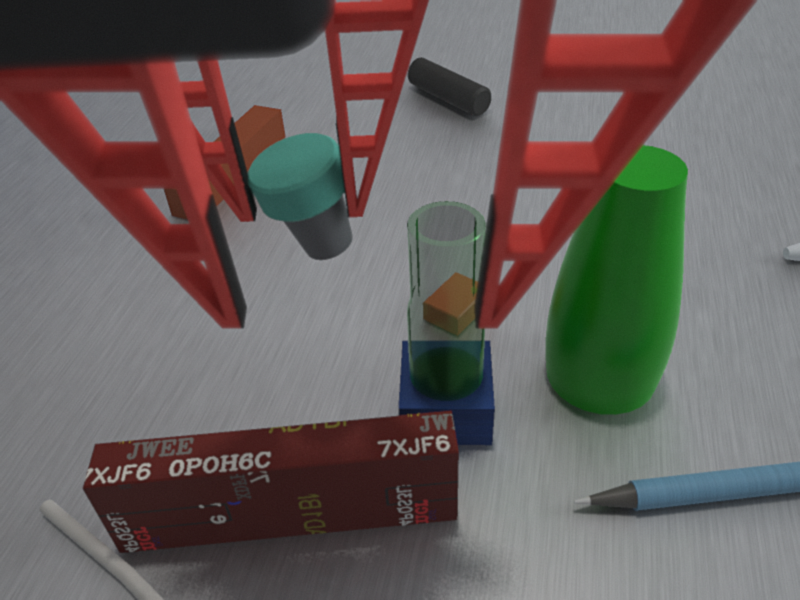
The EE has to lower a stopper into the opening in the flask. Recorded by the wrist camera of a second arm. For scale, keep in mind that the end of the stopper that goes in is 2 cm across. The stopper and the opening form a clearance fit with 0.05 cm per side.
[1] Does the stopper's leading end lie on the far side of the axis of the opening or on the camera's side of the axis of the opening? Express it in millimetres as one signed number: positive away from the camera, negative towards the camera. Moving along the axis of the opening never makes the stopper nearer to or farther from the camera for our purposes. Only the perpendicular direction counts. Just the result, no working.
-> -18.2
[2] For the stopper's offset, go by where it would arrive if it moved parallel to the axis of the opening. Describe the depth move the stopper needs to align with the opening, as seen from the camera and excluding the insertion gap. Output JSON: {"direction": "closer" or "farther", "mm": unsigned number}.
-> {"direction": "farther", "mm": 18.2}
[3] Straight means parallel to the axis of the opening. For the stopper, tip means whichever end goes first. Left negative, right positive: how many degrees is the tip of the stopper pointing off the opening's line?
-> 13°
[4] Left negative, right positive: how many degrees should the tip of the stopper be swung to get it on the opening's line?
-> -13°
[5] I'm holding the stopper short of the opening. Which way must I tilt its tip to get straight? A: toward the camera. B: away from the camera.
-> A
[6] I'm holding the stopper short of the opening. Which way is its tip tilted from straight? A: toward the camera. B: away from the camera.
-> B
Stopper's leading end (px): (329, 243)
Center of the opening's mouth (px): (446, 222)
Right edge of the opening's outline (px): (476, 220)
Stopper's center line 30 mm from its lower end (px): (294, 166)
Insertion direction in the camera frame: [0.04, 0.74, 0.67]
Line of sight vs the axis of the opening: 54°
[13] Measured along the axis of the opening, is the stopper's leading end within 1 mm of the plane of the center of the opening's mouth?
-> No
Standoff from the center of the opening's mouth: 8.3 mm
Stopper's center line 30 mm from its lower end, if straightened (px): (318, 160)
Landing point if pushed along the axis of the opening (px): (331, 263)
